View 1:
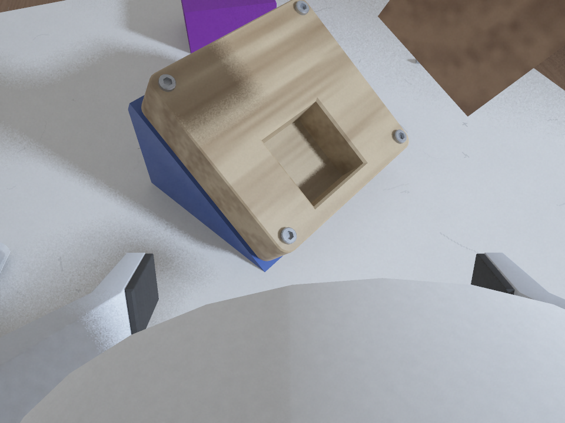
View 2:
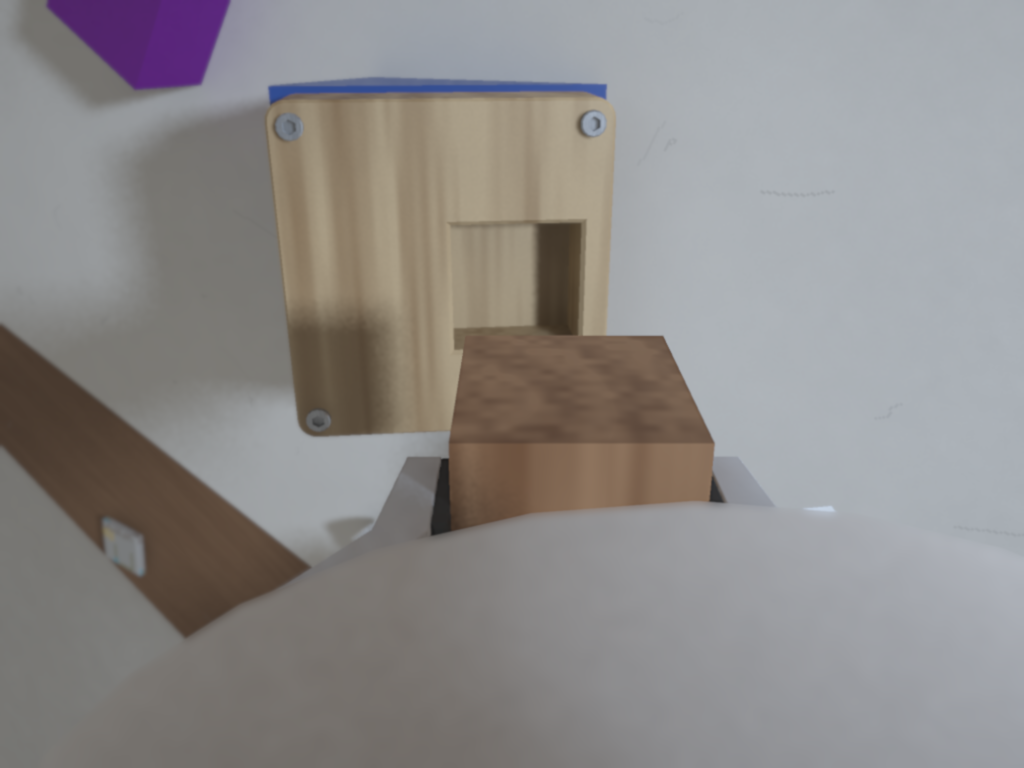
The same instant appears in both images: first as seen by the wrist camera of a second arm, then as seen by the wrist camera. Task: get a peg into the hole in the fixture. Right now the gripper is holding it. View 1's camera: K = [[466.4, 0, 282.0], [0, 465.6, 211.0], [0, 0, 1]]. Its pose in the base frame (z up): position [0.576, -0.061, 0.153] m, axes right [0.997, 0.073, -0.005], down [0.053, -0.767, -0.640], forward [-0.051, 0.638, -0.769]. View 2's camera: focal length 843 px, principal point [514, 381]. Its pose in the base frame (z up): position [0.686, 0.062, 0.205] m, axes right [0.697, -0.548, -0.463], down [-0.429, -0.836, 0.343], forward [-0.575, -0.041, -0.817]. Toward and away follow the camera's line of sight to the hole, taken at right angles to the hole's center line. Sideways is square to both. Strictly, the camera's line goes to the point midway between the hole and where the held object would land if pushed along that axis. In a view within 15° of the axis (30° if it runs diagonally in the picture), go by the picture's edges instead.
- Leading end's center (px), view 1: [456, 39]
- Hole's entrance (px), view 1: [316, 151]
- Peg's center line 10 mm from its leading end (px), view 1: [486, 10]
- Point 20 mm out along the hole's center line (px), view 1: [343, 130]
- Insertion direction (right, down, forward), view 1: [-0.41, 0.25, 0.88]
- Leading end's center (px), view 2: [562, 424]
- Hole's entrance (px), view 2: [516, 288]
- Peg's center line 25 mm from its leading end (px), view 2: [571, 505]
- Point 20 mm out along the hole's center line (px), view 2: [526, 314]
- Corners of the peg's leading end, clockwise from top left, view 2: [465, 335], [663, 335], [650, 506], [469, 506]
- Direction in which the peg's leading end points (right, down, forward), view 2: [0.00, -0.39, 0.92]
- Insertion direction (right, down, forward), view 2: [-0.11, -0.38, 0.92]
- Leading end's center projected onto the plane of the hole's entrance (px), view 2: [513, 292]
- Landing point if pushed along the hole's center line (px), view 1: [313, 150]

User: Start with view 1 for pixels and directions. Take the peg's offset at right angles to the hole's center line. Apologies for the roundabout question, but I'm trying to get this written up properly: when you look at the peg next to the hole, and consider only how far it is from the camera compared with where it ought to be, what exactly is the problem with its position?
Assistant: It's too close to the camera

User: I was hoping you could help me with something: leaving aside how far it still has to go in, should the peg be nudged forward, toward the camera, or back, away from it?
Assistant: back

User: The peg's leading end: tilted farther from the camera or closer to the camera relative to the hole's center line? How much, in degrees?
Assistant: 0°

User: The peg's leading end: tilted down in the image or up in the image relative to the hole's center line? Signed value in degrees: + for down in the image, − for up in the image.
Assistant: 6

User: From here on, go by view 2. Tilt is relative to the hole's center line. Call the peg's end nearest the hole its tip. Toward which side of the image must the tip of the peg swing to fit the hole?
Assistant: Left

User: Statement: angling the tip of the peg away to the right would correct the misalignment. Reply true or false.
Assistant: false
